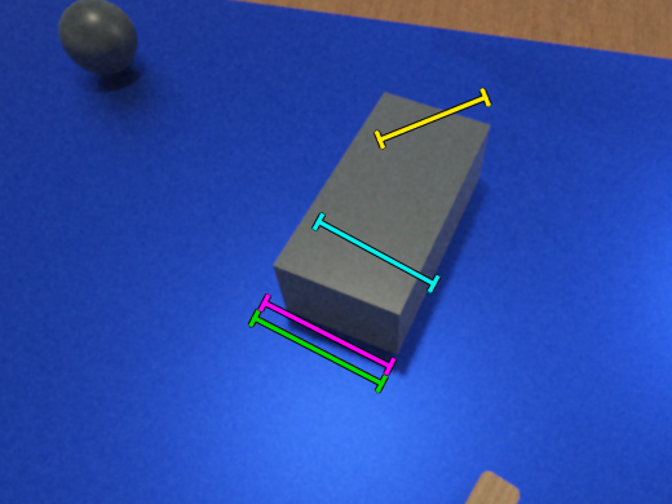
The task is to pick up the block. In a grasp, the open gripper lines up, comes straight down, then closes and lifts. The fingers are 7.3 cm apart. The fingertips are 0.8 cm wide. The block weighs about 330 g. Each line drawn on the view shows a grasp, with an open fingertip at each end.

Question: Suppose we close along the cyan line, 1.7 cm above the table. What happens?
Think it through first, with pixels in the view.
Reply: Open fingertips: (318, 221) and (433, 283)
Way in: clear.
The fingers overlap it by 2.7 cm from their tips.
Width at the pads: 6.5 cm
Once gripped, the pads press on it about 10° from head-on.
Weight: about 330 g
Center of mass: (390, 215), 2.2 cm horizontally from the middle of where it's gripped
The pads can hold that.
Answer: It's held firmly, and lifts cleanly.
